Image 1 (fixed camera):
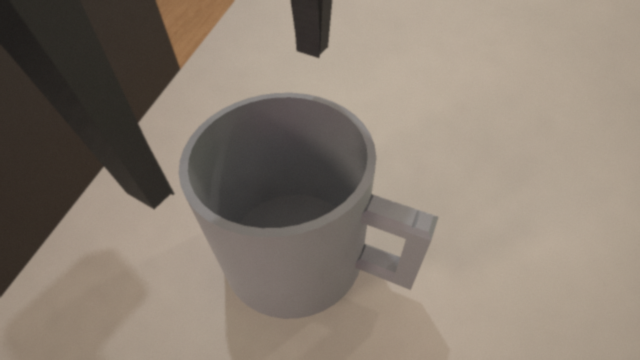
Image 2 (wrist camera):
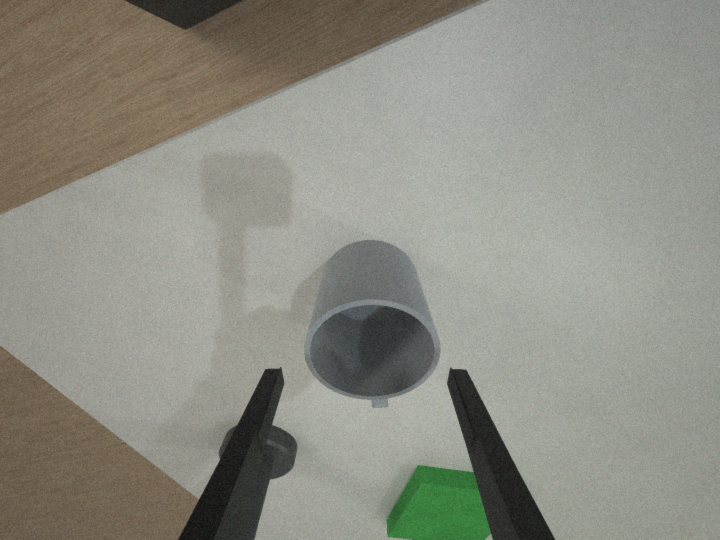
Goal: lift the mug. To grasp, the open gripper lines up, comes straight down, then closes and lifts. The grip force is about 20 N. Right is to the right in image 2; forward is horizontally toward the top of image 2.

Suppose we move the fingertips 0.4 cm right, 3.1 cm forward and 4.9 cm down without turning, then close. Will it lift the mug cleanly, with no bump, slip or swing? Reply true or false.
false

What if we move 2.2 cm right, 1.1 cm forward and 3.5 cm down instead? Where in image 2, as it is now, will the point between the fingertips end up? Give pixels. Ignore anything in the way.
[402, 315]

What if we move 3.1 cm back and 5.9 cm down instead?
[364, 339]

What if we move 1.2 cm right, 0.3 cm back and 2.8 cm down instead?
[385, 341]

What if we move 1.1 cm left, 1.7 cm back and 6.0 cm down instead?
[350, 324]

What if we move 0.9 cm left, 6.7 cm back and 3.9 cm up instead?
[346, 531]

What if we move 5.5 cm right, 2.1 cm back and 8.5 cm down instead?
[433, 308]

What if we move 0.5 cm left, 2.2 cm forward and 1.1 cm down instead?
[356, 327]

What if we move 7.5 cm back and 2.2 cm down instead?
[364, 424]
